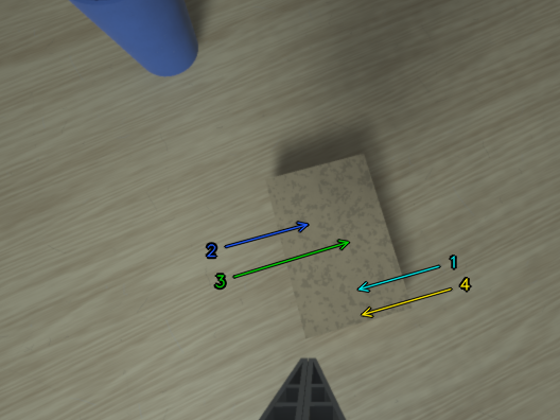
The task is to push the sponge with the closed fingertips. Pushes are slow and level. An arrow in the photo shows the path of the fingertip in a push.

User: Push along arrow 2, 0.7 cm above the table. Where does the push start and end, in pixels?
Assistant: From (225, 246) to (306, 224)

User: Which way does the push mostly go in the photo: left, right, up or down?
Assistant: right

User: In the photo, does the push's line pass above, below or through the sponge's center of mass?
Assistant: Above it

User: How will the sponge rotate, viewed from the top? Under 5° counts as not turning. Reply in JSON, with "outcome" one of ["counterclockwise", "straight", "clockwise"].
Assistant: {"outcome": "clockwise"}
